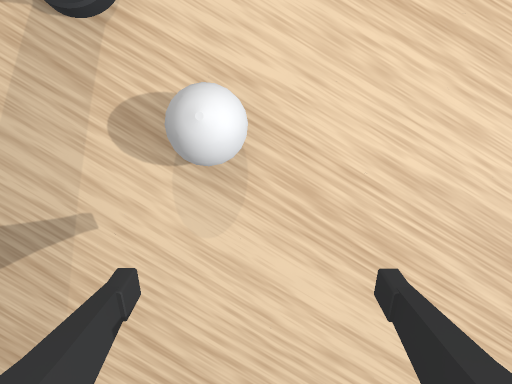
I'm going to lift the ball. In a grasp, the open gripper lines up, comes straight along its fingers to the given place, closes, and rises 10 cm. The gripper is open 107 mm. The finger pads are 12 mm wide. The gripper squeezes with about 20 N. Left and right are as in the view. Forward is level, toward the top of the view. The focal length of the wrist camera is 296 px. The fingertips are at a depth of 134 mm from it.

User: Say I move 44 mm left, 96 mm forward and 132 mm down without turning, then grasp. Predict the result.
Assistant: It's held firmly, and lifts cleanly.

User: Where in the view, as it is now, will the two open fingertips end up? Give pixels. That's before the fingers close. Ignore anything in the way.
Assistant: (147, 126) and (267, 126)

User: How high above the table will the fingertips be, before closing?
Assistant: 42 mm

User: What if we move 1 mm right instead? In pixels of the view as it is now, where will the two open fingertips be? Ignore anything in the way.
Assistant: (141, 281) and (377, 281)

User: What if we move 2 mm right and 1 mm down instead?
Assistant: (145, 281) and (380, 281)
